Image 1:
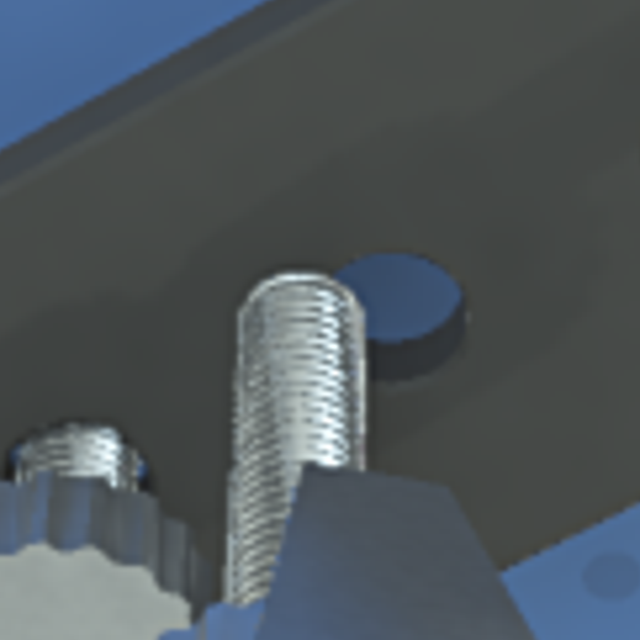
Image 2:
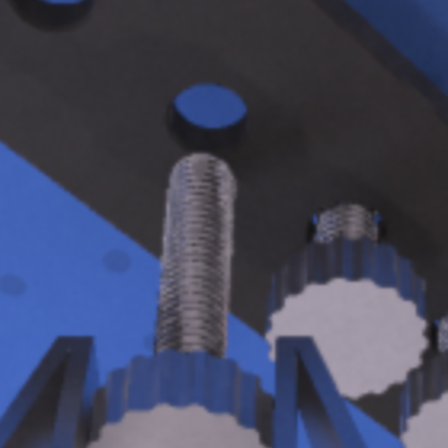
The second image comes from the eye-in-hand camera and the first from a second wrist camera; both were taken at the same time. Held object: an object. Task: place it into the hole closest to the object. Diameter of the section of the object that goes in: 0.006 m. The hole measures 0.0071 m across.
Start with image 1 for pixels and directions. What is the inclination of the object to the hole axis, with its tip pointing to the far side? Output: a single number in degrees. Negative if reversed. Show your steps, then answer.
Tip at (301, 323)
10 mm back along its center line: (299, 445)
If it were straight, that would be at (299, 441)
The difference has a component of 3.4 px to the far side
At about 19.04 px/mm, that's 3.4 / 19.04 = 0.2 mm
Its tail end leans asin(0.2 / 10) = 1° that way, so its tip points to the near side
Answer: -1

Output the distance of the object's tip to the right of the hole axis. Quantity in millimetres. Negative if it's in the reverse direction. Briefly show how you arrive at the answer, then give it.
Tip at (301, 323), hole at (391, 322)
Gap along the axis ≈ 2.7 mm
Pushed straight in, it lands at (302, 293)
Its miss has a component of 89.0 px left
Scale that way ≈ 21.34 px/mm
Offset = 89.0 / 21.34 = 4.2 mm
Answer: -4.2

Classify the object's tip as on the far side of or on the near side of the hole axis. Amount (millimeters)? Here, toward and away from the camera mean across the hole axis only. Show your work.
Image 1: tip at (301, 323), hole at (391, 322)
Image 2: tip at (202, 179), hole at (208, 121)
Let g be the gap along the axis, d the offset away from image 1's camera, and s the offset to the right in image 1
s ≈ -4.2 mm
In image 1 it looks 0.0 mm out along the axis: 0.52 g + 0.85 d + 0.02 s = 0.0
In image 2 it looks 5.2 mm out along the axis: 0.57 g - 0.29 d - 0.77 s = 5.2
Solving: g = 2.7 mm, d = -1.5 mm
Answer: 1.5 mm to the near side
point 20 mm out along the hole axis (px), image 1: (396, 568)
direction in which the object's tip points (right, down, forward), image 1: [0.00, -0.56, 0.83]
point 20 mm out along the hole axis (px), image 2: (194, 264)
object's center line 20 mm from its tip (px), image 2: (191, 326)
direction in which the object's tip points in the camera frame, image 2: [0.00, -0.72, 0.69]
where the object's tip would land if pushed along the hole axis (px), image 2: (204, 161)

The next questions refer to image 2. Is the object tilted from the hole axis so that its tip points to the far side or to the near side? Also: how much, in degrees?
0°
